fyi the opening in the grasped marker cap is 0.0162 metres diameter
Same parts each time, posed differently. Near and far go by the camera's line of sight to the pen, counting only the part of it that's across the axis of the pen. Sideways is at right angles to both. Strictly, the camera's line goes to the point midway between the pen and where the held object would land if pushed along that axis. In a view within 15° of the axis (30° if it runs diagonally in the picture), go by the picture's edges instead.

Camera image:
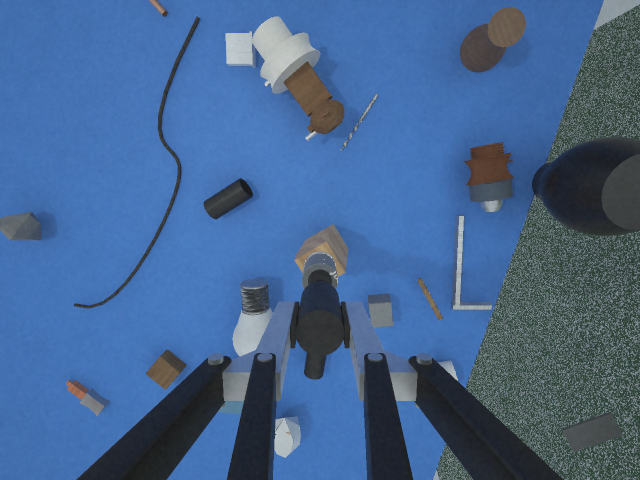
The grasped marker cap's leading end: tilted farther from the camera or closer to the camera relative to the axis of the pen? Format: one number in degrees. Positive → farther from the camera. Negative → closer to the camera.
0

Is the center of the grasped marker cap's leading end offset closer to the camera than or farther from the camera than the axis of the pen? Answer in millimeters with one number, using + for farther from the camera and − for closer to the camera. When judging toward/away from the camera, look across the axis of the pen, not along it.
0.0

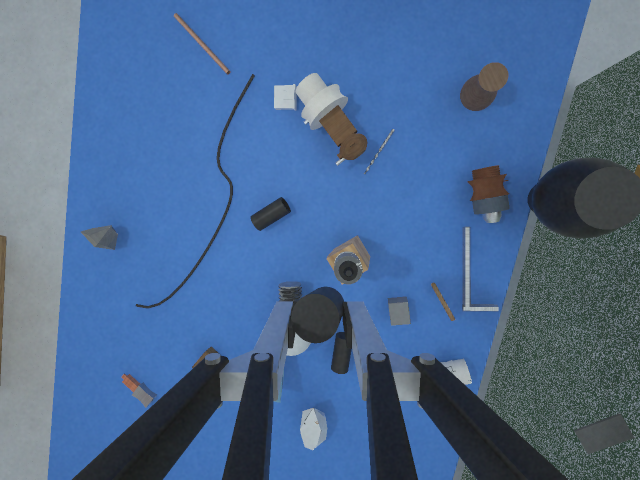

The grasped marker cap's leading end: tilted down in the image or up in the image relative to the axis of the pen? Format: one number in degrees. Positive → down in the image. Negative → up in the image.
7

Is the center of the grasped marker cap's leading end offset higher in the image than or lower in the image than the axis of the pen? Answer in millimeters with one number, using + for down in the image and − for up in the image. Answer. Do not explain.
6.1

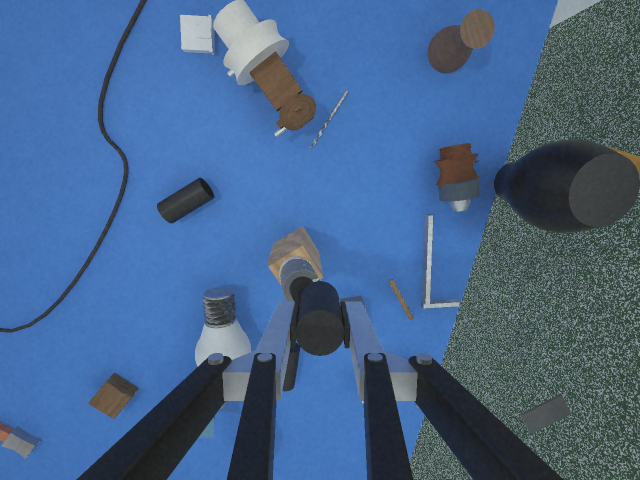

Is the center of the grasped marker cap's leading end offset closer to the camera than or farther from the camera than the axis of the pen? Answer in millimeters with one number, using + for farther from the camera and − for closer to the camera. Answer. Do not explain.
2.9

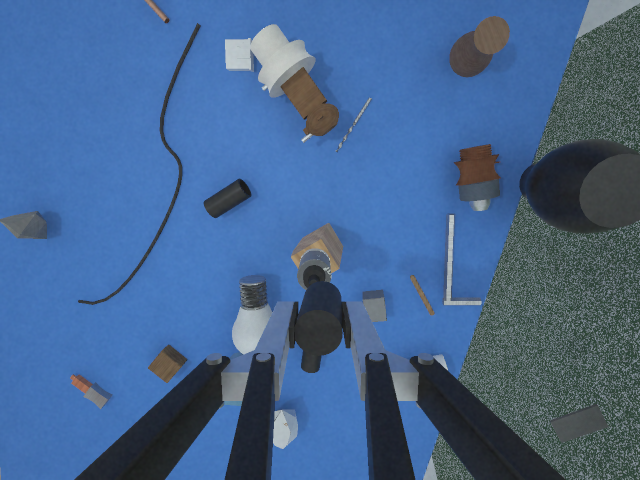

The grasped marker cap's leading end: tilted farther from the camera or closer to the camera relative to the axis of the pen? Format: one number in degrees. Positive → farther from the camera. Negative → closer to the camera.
0

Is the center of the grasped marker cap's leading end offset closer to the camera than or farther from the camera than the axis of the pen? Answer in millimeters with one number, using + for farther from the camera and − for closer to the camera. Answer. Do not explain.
-0.2
